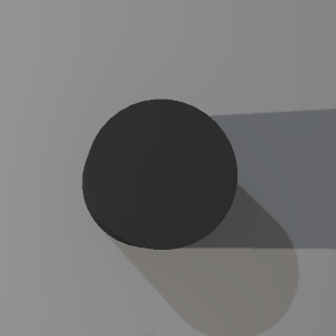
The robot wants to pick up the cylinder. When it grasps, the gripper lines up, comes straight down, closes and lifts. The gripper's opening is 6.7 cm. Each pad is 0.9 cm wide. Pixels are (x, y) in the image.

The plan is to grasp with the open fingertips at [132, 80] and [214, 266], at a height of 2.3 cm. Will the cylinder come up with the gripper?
Yes
